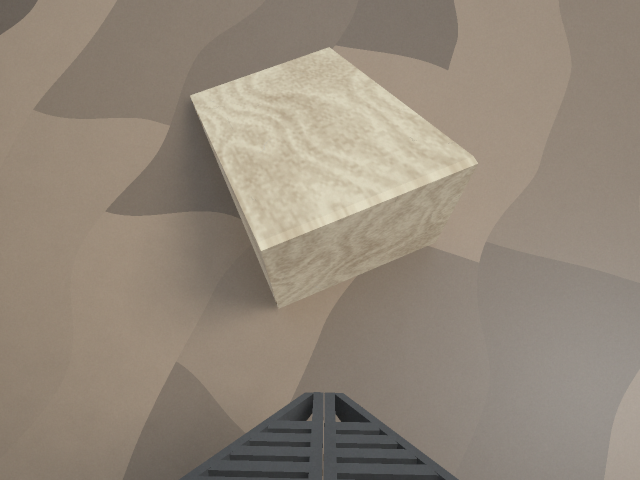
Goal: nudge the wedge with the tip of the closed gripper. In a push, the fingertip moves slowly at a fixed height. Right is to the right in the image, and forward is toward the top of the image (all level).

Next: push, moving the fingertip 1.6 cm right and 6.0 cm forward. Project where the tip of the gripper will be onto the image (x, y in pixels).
[391, 137]

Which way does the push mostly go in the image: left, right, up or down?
up

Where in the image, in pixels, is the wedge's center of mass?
[320, 171]

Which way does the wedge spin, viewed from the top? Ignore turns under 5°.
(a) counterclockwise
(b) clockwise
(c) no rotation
a
